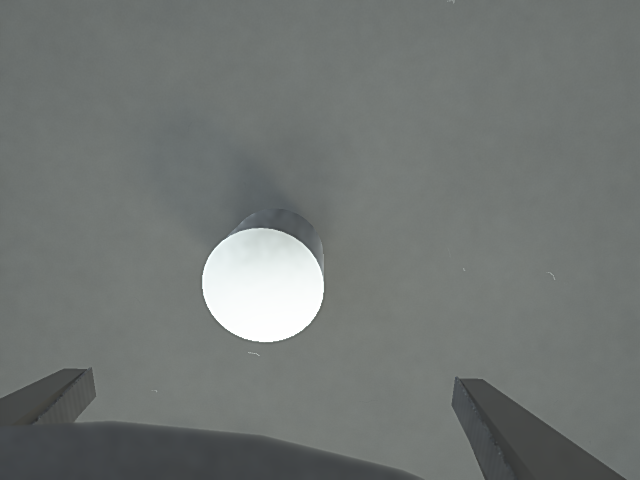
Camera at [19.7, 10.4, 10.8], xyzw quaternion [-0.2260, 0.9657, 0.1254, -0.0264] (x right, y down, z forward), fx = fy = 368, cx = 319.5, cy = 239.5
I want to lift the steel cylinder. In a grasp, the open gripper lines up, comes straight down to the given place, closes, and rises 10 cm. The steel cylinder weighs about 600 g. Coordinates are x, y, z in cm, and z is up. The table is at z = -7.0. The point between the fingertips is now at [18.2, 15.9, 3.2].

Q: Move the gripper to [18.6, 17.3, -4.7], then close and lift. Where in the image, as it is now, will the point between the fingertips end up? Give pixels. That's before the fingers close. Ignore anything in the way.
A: [275, 295]

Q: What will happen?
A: It's held firmly, and lifts cleanly.
